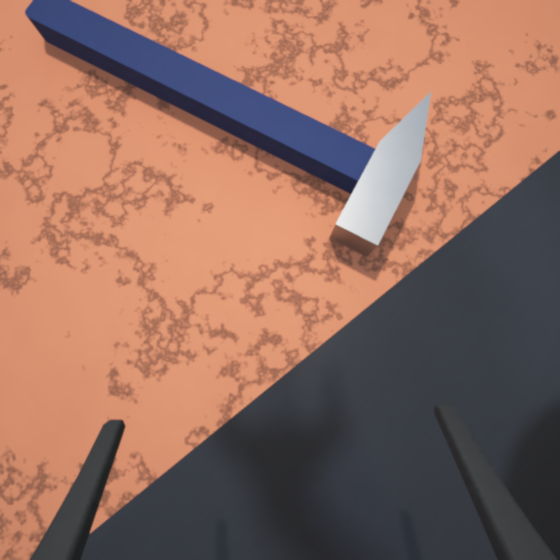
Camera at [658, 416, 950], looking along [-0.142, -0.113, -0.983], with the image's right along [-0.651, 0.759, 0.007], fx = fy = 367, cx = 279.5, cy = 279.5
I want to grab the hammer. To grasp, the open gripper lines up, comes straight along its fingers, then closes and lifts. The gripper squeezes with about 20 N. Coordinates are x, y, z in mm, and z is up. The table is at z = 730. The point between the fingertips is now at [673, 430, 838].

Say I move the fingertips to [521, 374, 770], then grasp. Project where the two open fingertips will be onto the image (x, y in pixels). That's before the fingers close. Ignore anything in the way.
[299, 106] and [462, 100]

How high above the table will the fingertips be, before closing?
40 mm

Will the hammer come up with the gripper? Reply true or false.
false

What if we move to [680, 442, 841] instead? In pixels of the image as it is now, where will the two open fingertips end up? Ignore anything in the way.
[133, 480] and [458, 463]

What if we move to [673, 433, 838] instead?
[133, 431] and [444, 416]

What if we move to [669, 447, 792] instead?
[207, 423] and [426, 413]

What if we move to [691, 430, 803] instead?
[128, 442] and [366, 431]

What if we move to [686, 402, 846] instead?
[5, 397] and [336, 381]

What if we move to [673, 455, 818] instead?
[203, 464] and [471, 450]

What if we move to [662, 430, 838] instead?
[149, 395] and [454, 381]
